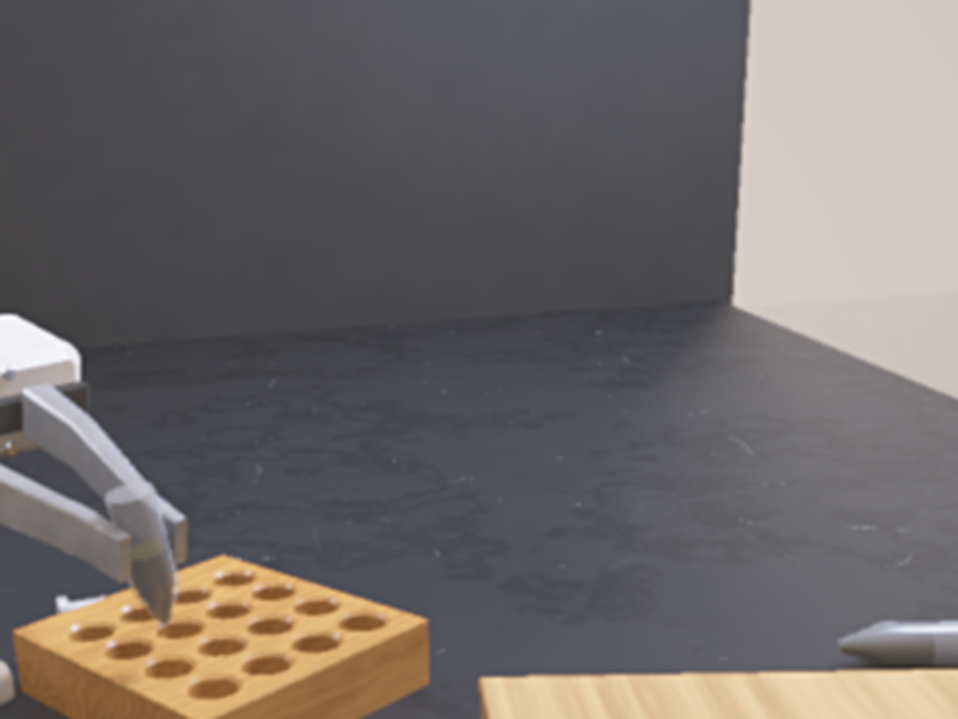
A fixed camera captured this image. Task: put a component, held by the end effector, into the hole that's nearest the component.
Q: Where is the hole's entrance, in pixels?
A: (168, 666)
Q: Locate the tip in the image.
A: (165, 623)
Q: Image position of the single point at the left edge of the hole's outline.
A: (143, 669)
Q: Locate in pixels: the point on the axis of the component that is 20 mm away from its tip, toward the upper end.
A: (149, 565)
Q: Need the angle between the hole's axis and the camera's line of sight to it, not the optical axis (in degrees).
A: 66
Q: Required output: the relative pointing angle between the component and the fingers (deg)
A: 78
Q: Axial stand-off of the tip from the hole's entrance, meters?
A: 0.0145 m
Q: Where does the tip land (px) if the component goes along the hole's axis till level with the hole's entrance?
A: (170, 667)
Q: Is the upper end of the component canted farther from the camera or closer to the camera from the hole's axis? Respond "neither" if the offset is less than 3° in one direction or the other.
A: closer
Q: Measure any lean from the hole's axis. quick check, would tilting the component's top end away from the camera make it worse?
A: no
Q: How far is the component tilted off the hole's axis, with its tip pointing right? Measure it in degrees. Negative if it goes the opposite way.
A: 9
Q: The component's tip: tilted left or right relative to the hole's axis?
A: right
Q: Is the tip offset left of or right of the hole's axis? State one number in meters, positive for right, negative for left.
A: 0.0005
